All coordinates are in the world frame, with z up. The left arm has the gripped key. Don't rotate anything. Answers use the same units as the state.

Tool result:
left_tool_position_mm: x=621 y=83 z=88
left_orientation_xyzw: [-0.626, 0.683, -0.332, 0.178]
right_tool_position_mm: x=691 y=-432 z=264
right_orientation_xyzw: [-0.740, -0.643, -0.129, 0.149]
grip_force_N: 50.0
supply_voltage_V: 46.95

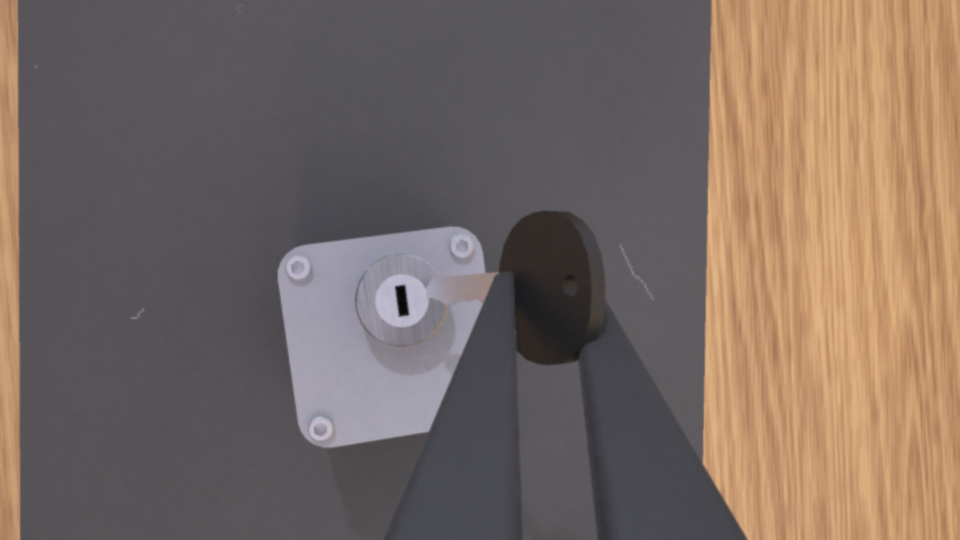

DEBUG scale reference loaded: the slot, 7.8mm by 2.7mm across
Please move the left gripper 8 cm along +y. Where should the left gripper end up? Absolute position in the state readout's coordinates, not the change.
x=621 y=163 z=88
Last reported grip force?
50.0 N
